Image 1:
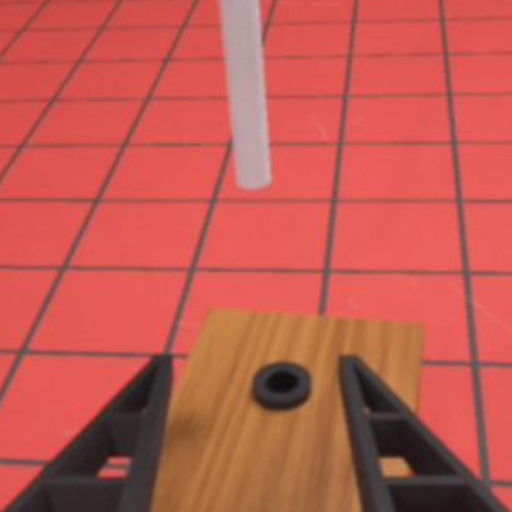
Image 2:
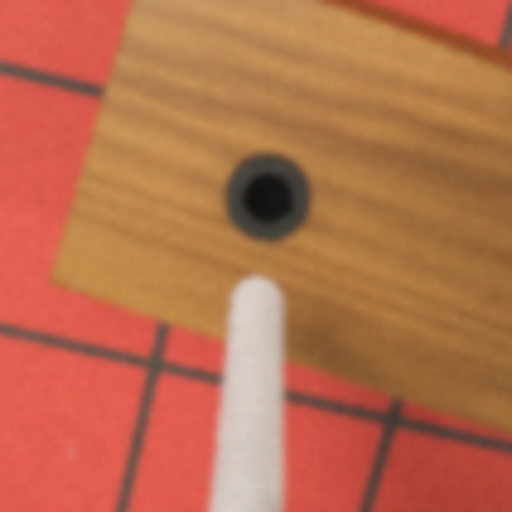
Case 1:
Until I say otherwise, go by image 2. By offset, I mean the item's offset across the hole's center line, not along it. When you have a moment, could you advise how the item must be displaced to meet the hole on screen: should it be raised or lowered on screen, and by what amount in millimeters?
Raised, 3.2 mm
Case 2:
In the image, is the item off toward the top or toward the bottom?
Bottom
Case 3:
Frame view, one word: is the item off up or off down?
down
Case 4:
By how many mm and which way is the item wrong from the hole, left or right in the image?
2.1 mm left
